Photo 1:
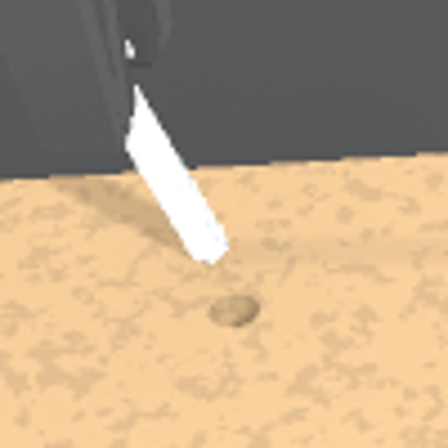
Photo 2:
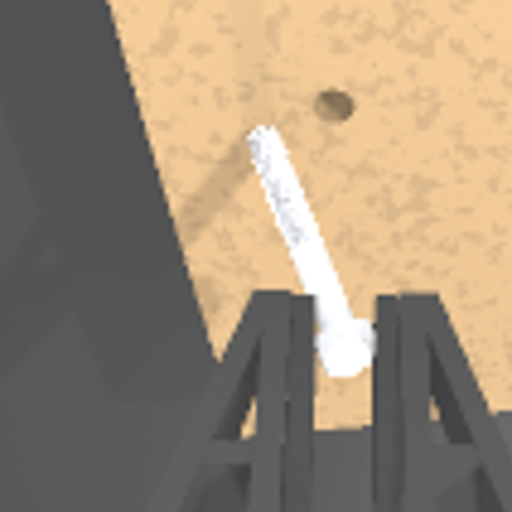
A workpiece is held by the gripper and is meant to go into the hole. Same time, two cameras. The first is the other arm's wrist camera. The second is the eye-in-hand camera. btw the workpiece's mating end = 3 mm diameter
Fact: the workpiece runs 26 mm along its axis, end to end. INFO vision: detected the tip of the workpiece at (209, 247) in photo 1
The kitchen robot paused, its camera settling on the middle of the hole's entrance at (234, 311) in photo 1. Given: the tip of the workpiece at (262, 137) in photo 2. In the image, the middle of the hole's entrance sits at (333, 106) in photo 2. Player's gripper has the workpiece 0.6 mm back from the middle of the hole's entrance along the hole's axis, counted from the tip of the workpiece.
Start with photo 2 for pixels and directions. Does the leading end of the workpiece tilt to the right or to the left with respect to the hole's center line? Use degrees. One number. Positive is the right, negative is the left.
-19

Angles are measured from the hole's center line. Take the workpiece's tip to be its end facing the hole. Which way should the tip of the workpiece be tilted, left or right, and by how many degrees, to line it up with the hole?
Right, 19 degrees

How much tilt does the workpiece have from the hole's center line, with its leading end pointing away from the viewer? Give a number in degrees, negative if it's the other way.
-7

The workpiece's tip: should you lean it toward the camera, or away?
away

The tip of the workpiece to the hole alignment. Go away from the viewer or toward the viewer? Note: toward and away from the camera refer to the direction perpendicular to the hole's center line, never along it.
Toward

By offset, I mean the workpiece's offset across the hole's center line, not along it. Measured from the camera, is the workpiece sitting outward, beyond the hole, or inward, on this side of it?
Outward
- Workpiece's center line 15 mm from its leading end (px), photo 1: (141, 135)
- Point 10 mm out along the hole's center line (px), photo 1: (216, 204)
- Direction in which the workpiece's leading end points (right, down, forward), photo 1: [0.18, 0.50, 0.85]
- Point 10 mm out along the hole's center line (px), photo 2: (331, 176)
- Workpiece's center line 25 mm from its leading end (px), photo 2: (346, 346)
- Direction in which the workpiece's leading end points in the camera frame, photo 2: [-0.29, -0.56, 0.77]
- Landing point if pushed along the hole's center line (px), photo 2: (263, 133)
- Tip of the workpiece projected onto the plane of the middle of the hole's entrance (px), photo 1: (210, 253)

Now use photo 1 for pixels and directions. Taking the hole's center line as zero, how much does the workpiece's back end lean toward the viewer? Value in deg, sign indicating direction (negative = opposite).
16

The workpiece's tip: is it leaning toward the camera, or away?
away
